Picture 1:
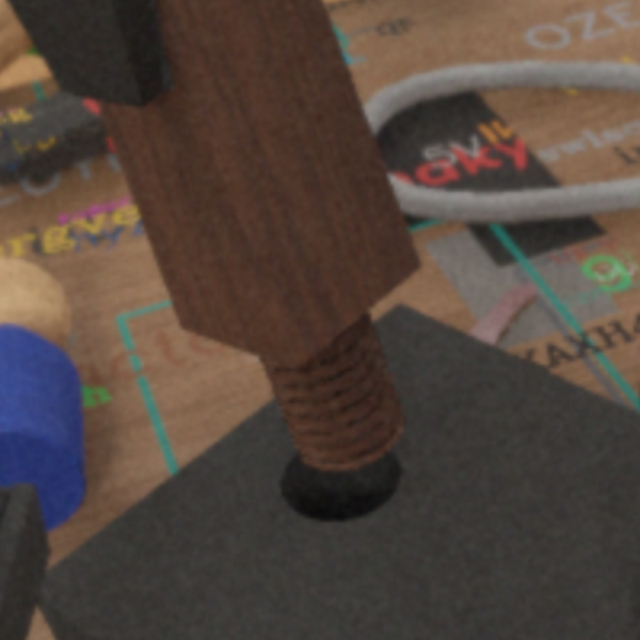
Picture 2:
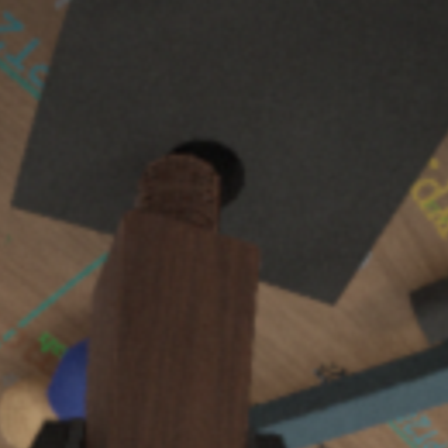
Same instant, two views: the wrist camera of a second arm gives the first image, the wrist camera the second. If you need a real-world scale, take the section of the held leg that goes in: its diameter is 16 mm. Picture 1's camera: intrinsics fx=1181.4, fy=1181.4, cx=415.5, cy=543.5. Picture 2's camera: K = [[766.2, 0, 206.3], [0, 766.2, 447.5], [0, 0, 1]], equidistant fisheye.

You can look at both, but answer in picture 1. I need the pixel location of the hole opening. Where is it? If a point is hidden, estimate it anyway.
(340, 477)
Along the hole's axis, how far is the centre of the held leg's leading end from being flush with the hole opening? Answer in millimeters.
4 mm
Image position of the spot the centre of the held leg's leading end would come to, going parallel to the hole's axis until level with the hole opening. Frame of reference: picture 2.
(180, 173)
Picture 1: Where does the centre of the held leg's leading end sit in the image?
(352, 436)
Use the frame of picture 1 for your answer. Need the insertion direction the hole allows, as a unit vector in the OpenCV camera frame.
[0.10, 0.67, 0.74]
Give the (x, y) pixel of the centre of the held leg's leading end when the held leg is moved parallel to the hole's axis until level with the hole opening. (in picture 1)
(356, 457)
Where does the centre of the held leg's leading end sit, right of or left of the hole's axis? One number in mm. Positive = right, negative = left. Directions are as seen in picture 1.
3
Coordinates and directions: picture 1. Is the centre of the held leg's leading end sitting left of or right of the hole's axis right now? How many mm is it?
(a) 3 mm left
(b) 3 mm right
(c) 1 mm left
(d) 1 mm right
b
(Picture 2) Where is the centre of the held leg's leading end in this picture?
(179, 184)
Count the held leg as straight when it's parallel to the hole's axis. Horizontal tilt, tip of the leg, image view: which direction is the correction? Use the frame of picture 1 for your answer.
Left
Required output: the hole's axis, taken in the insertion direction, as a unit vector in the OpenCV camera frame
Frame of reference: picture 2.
[0.01, -0.77, 0.64]
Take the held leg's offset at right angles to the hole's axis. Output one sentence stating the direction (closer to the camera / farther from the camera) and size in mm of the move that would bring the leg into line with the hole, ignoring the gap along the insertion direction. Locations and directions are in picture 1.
Move it 3 mm closer to the camera.
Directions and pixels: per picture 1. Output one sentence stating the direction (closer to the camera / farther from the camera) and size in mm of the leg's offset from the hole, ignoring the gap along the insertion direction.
The leg is 3 mm farther from the camera.
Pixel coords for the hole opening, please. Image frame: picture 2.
(201, 176)
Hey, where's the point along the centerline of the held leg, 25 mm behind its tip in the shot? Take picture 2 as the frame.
(172, 279)
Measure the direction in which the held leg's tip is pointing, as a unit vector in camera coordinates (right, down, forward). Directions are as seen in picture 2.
[0.03, -0.87, 0.50]
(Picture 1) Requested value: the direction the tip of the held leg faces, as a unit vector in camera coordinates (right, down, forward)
[0.25, 0.70, 0.67]
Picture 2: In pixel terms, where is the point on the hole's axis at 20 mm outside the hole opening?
(200, 233)
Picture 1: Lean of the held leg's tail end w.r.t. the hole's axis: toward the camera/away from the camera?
away
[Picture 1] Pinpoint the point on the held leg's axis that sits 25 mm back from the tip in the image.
(295, 283)
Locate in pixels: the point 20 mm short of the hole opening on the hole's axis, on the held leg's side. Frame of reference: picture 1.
(317, 366)
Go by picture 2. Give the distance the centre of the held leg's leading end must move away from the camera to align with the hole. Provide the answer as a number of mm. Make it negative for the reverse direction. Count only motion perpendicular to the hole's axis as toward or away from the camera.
0
